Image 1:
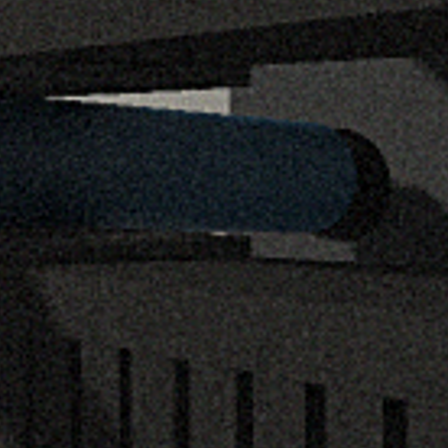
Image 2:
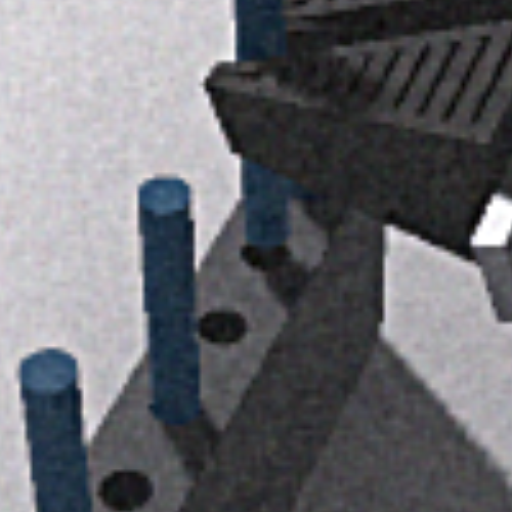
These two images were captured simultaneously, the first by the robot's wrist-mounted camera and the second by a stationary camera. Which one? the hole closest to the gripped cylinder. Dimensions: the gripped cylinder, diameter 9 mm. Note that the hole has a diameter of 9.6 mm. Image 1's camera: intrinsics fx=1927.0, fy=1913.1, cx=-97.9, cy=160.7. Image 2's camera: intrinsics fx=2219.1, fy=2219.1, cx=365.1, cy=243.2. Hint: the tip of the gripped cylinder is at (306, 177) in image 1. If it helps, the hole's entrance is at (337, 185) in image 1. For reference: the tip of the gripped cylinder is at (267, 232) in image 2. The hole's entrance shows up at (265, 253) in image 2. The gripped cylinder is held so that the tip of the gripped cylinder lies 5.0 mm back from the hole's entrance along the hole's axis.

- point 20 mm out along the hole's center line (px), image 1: (202, 185)
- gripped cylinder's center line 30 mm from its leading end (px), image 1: (72, 164)
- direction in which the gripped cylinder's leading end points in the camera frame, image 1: [0.69, 0.04, 0.72]
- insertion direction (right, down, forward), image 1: [0.67, 0.01, 0.74]
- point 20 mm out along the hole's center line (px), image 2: (265, 175)
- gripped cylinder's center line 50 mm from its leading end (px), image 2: (259, 19)
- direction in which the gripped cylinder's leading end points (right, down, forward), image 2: [0.00, 0.75, 0.66]
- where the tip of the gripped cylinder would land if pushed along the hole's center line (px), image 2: (267, 251)
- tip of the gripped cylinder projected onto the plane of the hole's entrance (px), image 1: (338, 177)
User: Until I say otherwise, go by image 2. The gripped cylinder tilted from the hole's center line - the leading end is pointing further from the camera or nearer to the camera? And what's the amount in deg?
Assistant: nearer, 2°
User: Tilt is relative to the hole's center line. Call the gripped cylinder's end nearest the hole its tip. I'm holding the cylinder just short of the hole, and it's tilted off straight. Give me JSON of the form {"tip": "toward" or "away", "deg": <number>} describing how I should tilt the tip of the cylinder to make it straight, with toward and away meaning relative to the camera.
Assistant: {"tip": "away", "deg": 2}
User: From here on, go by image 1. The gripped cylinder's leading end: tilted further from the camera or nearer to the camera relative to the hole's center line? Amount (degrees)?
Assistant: nearer, 2°
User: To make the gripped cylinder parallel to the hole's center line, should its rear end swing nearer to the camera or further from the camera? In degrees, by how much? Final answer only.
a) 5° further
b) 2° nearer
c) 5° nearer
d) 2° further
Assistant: b
